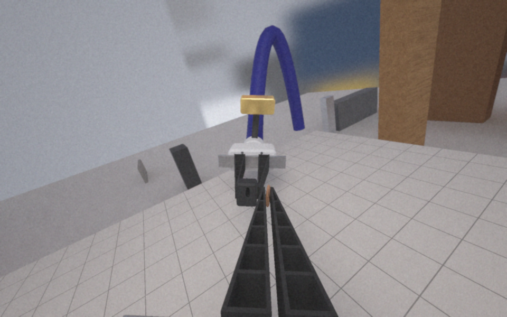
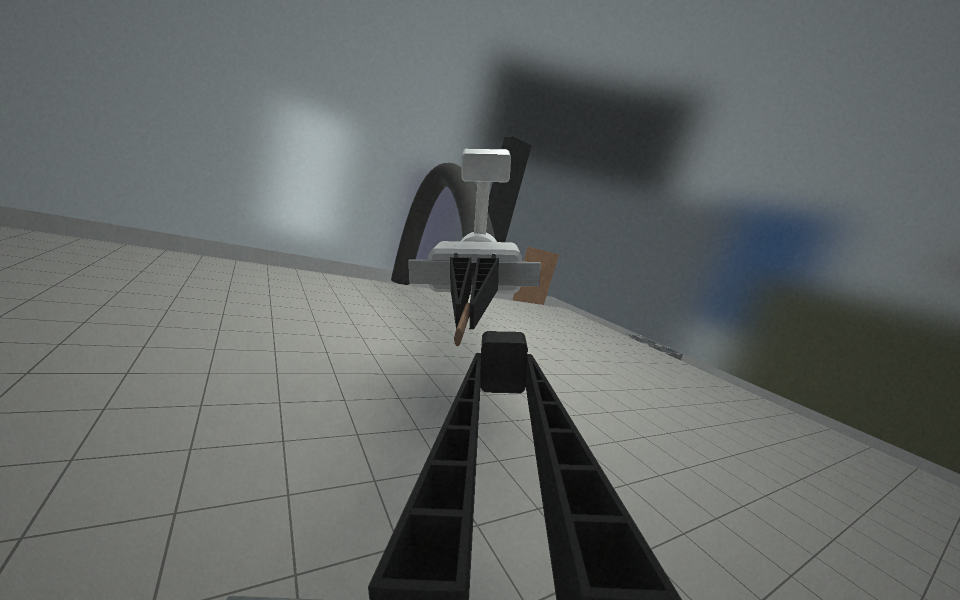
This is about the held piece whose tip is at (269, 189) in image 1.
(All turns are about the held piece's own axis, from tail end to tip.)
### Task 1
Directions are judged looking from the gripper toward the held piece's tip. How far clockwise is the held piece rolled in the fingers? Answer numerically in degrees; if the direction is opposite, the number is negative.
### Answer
-6
